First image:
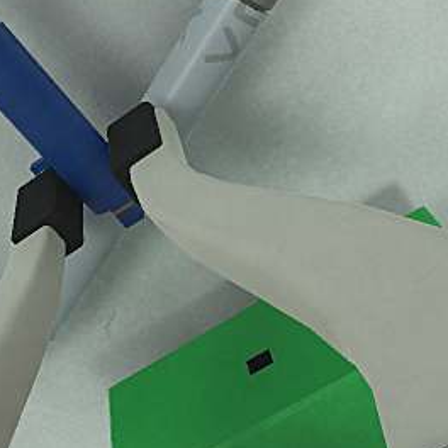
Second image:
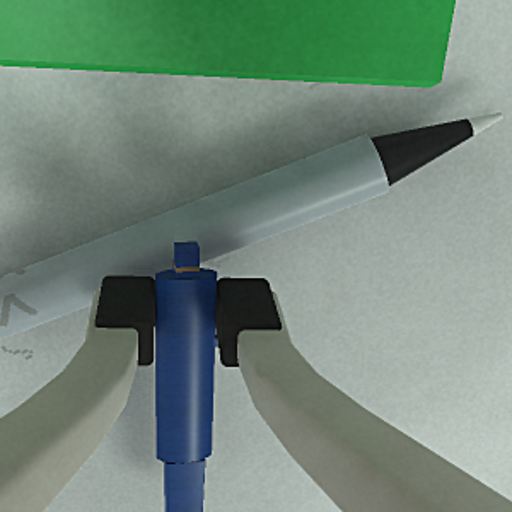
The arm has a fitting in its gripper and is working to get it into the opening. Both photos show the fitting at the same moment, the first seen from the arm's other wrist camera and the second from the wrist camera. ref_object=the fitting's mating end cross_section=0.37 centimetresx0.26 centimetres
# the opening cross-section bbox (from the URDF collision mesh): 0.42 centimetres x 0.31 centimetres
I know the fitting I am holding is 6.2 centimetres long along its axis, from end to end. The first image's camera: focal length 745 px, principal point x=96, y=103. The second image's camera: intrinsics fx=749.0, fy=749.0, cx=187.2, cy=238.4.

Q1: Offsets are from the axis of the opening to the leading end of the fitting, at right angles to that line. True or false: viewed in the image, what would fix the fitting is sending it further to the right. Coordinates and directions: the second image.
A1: False

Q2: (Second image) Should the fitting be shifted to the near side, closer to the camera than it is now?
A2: Yes

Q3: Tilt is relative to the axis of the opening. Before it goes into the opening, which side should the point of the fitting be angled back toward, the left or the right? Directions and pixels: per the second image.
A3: It should be angled back toward the right.

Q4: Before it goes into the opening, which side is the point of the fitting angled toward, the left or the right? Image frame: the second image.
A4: It's angled toward the left.

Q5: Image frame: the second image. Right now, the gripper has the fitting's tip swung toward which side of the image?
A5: Left
